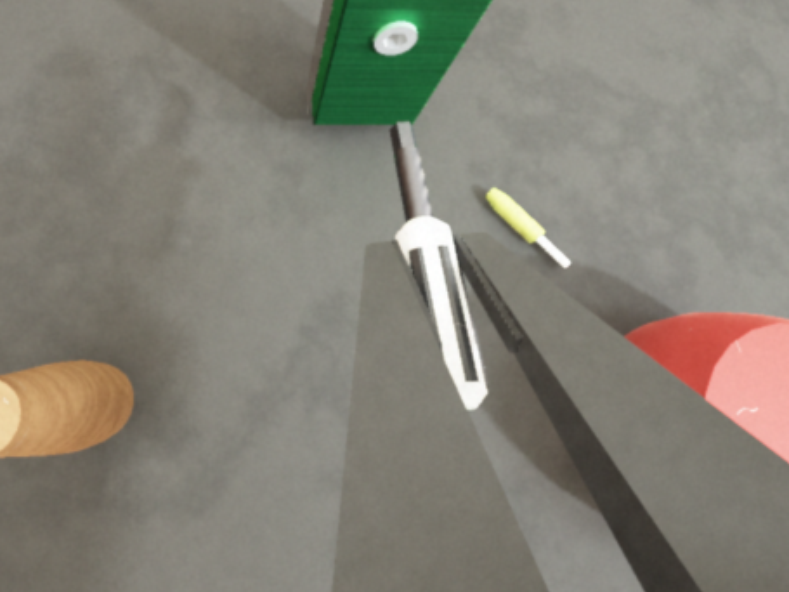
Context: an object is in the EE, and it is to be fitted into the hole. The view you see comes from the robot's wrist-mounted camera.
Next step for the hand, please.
Tilt the object's back end 3° left and 9° to the far side, pivoting on its tip. Twist it 5° clockwise, as seen from its back end. Shift the object 2 mm right and 2 mm to the far side. Then guide it straight in.
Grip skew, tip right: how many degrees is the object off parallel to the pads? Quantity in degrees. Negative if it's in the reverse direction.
2
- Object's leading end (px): [400, 127]
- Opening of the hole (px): [395, 41]
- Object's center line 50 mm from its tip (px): [430, 276]
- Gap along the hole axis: 34 mm
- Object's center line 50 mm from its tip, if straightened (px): [420, 285]
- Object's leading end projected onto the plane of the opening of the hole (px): [389, 37]
